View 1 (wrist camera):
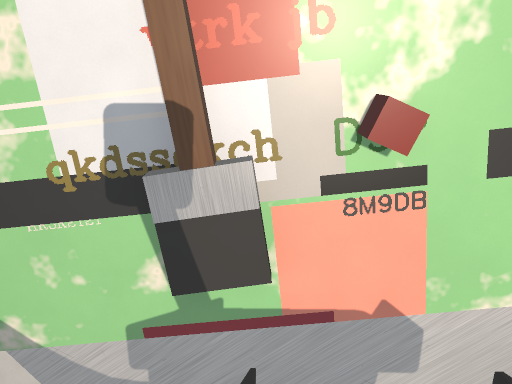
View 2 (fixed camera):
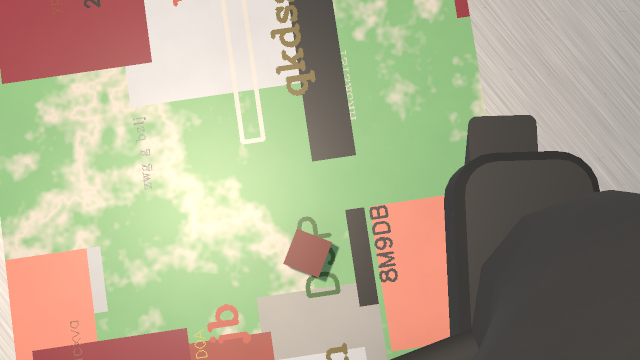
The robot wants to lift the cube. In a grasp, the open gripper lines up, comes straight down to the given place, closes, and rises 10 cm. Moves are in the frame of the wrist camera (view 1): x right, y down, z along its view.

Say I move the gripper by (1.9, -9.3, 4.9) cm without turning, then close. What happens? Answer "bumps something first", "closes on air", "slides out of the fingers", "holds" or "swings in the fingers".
holds

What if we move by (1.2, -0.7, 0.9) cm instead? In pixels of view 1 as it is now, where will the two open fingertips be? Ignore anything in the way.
(287, 349) and (510, 351)

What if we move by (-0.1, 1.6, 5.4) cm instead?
(253, 359) and (423, 362)

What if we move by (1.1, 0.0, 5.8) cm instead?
(277, 324) and (444, 326)

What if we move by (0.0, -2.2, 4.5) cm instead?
(256, 288) and (435, 289)

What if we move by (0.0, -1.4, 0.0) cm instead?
(256, 339) and (492, 341)

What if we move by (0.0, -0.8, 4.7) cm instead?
(256, 316) and (433, 318)
